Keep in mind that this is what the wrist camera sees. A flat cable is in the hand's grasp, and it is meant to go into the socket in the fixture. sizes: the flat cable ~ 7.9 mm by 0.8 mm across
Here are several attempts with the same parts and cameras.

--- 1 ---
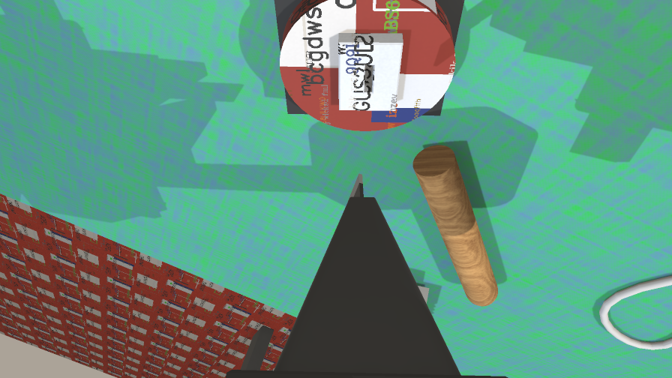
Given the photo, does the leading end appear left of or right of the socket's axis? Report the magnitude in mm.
left, 3.5 mm
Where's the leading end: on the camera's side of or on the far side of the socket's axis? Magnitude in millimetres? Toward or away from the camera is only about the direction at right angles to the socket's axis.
far side, 6.1 mm
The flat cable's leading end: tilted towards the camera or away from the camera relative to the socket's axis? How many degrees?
away, 20°

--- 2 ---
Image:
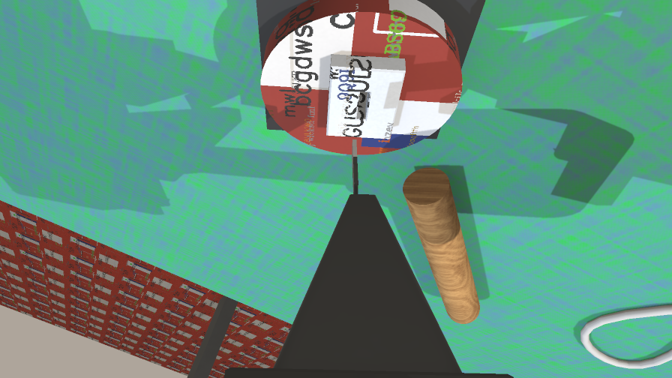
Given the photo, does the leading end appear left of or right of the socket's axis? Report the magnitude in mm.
left, 1.9 mm
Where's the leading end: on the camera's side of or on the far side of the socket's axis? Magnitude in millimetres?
camera's side, 0.3 mm
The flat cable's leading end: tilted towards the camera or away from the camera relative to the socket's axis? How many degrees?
towards, 10°

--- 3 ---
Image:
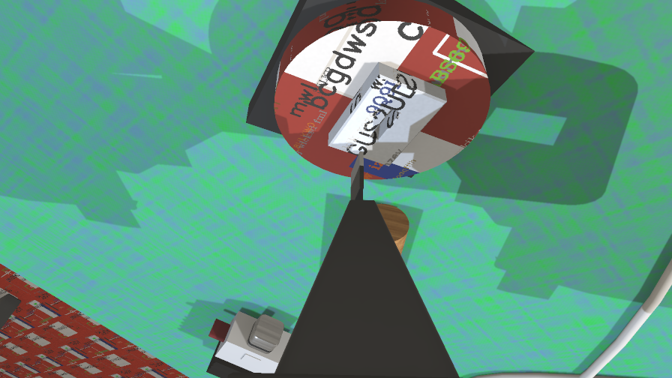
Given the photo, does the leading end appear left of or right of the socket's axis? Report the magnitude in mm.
left, 6.4 mm
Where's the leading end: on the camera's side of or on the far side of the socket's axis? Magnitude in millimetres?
far side, 8.6 mm
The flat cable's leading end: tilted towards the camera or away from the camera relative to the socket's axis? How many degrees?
0°

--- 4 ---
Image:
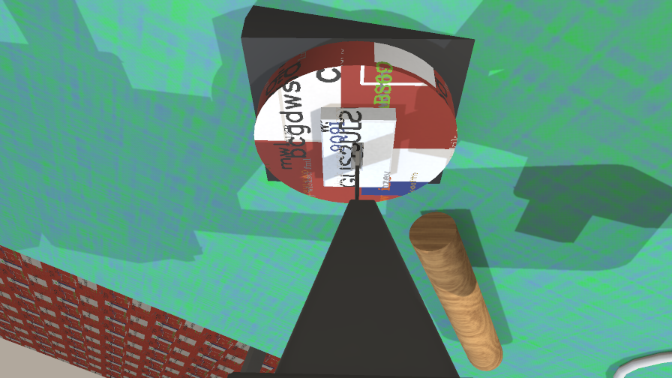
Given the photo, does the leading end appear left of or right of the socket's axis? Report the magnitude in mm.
0.0 mm
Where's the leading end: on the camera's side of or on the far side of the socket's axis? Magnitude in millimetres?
0.0 mm
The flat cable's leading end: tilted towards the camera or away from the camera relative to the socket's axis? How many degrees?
0°

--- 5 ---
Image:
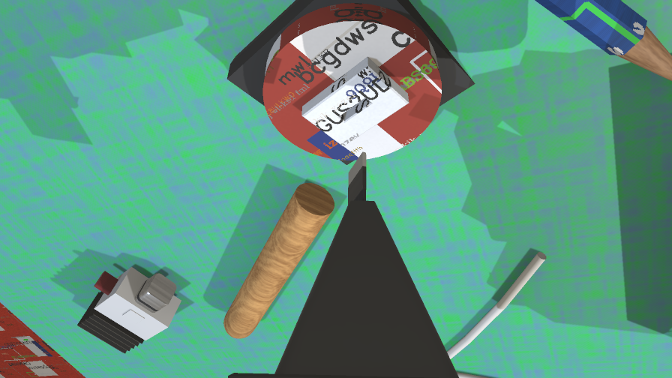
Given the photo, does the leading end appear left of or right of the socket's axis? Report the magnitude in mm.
right, 0.2 mm
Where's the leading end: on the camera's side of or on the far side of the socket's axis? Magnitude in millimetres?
camera's side, 3.9 mm
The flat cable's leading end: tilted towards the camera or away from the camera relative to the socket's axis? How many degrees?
towards, 3°

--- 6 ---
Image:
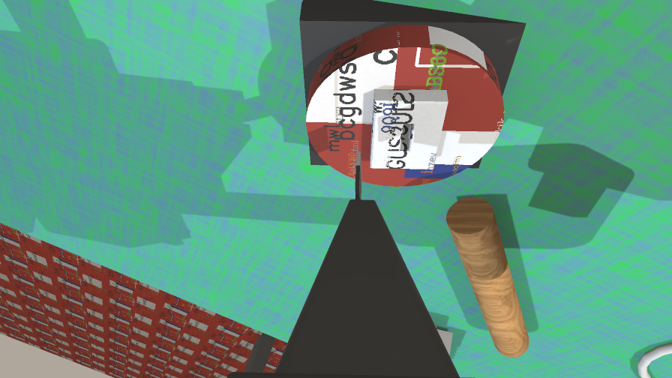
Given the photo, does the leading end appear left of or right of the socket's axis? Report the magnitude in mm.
left, 10.8 mm
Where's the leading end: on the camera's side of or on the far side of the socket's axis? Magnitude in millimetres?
camera's side, 1.1 mm
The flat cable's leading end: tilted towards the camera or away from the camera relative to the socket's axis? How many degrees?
0°
